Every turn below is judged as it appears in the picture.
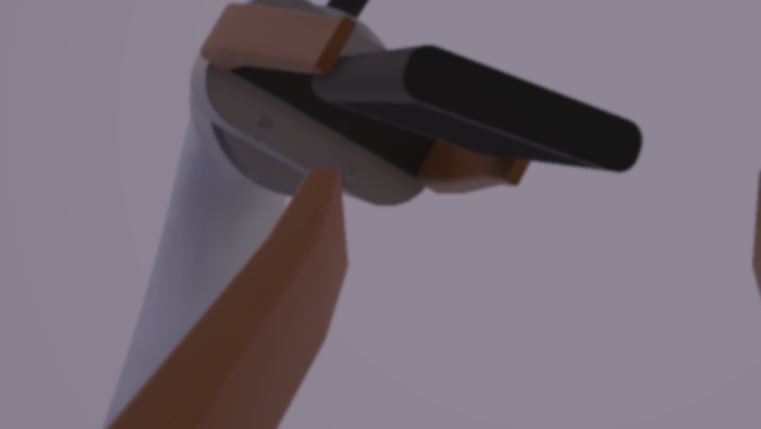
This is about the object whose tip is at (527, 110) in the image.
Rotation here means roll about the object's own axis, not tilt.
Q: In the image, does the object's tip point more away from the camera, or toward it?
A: toward
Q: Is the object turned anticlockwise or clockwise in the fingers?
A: anticlockwise
